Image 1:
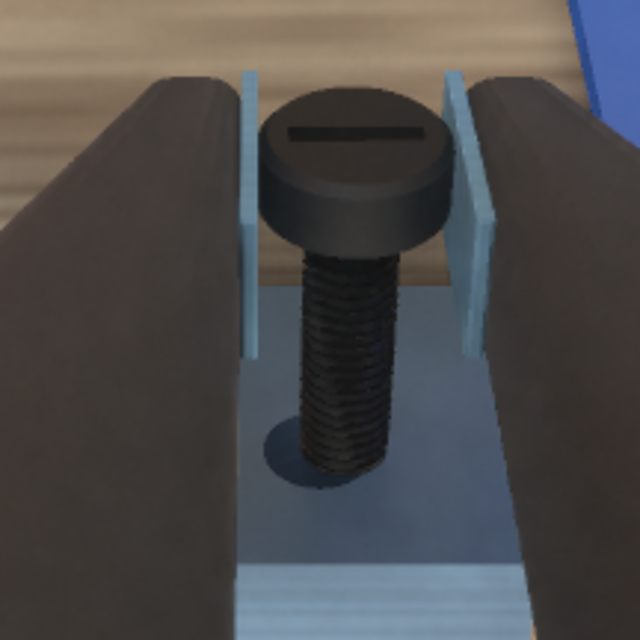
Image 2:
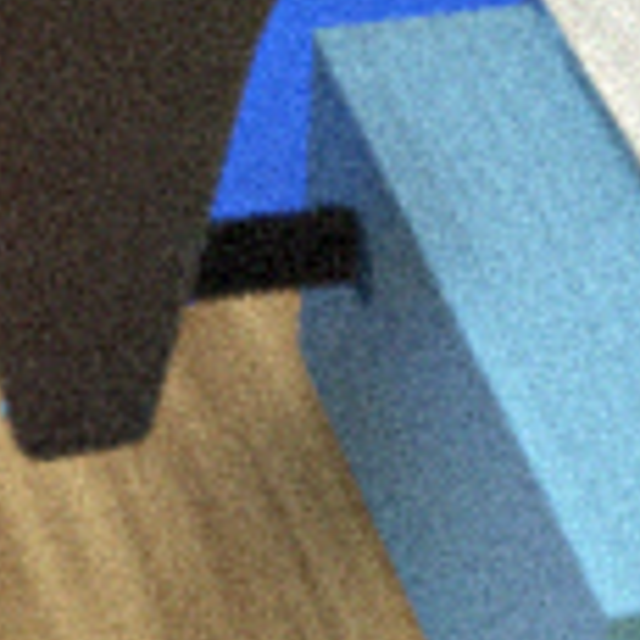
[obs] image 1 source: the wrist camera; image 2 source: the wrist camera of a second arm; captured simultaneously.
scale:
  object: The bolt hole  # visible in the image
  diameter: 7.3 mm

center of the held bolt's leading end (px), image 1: x=343, y=447
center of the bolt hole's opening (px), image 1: x=317, y=449
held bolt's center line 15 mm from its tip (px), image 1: x=350, y=270
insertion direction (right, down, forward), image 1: [0.00, 0.82, 0.57]
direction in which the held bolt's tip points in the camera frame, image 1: [0.00, 0.81, 0.59]
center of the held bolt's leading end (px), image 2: x=348, y=244
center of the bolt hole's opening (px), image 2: x=358, y=257
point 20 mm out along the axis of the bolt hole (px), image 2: x=71, y=296
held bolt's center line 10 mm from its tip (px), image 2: x=207, y=260
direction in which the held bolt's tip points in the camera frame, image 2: [0.96, -0.11, 0.26]
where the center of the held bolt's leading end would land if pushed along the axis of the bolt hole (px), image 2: x=351, y=243
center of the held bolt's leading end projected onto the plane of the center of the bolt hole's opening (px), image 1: x=343, y=449
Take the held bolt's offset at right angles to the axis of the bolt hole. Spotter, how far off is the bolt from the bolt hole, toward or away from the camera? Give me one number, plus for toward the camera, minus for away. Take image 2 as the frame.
-1.4 mm
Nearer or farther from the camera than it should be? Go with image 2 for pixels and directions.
farther
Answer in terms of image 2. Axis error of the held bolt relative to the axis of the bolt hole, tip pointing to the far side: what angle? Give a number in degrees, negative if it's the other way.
1
